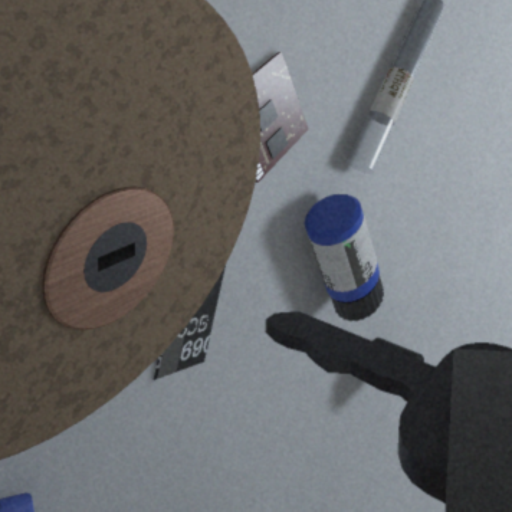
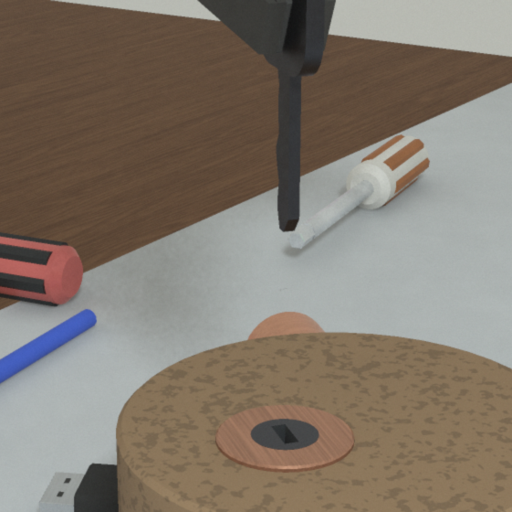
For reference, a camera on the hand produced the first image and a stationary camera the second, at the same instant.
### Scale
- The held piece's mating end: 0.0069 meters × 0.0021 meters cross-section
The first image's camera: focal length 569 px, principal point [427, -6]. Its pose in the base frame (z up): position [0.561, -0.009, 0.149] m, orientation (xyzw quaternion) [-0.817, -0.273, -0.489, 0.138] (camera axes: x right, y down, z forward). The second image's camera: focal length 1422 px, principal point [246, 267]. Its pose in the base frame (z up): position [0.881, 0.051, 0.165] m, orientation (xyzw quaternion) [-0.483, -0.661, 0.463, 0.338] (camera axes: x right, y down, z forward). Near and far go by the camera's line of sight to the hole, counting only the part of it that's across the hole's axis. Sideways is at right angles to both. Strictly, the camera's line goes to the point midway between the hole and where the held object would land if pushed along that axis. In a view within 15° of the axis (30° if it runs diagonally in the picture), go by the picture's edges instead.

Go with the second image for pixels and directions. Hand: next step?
It's lined up and straight, so push it straight in.
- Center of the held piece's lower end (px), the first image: [269, 322]
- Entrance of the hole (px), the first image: [116, 256]
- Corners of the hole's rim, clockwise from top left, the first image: [97, 257], [135, 241], [134, 255], [97, 272]
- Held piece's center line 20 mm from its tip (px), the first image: [371, 366]
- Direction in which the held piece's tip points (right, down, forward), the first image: [-0.88, -0.04, 0.48]
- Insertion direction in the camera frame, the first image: [-0.87, -0.04, 0.48]
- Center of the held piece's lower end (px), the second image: [286, 229]
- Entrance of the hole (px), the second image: [284, 434]
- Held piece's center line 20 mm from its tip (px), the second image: [288, 120]
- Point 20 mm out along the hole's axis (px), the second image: [285, 336]
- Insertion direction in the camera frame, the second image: [0.00, 0.94, 0.34]
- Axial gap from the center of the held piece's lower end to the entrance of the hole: 40.6 mm
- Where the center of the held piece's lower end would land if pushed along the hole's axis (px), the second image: [284, 434]
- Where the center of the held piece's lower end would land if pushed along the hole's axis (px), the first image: [117, 256]
